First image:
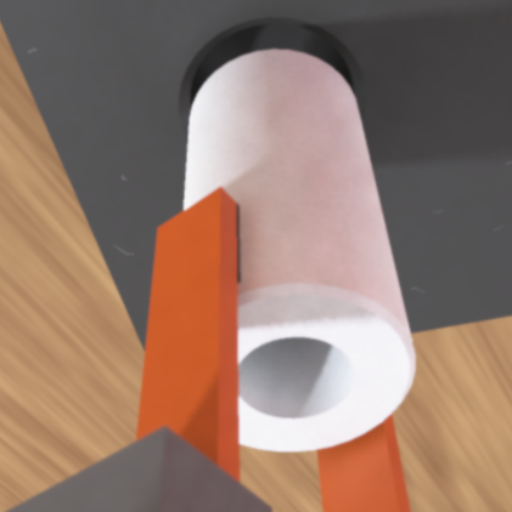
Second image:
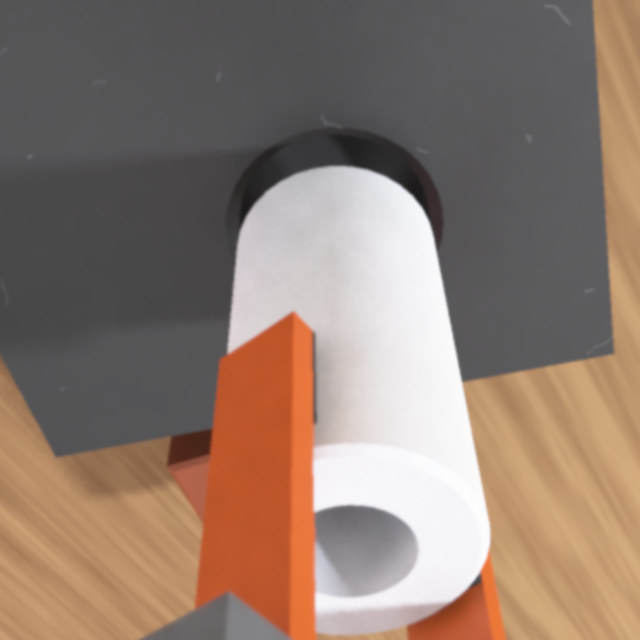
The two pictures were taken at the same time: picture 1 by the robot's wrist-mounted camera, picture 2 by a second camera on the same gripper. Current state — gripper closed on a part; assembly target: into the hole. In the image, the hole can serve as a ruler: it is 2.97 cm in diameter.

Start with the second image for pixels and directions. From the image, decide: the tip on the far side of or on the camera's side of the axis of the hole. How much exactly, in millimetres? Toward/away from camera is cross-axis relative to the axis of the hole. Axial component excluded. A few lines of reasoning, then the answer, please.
The second image: tip at (335, 256), hole at (334, 230)
The first image: tip at (274, 127), hole at (272, 106)
Let g be the gap along the axis, d the offset away from the second image's camera, and s the offset to the right in the second image
s ≈ 0.0 mm
In the second image it looks 3.9 mm out along the axis: 0.5 g + 0.87 d = 3.9
In the first image it looks 3.7 mm out along the axis: 0.49 g - 0.87 d - 0.05 s = 3.7
Solving: g = 7.7 mm, d = 0.1 mm
Answer: 0.1 mm to the far side

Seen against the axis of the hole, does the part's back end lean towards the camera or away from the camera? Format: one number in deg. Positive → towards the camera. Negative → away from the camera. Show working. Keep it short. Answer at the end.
If it were straight, the part would be seen about 31° from end-on
It's seen about 31° from end-on
Its back end leans 31 - 31 = 0°
Answer: 0
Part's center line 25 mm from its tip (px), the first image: (281, 213)
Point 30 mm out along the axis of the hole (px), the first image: (281, 203)
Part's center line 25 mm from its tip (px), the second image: (340, 357)
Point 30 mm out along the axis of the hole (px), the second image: (338, 344)
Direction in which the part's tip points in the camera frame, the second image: [0.00, -0.64, 0.77]
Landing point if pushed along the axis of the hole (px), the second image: (334, 230)
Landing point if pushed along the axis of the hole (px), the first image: (272, 106)
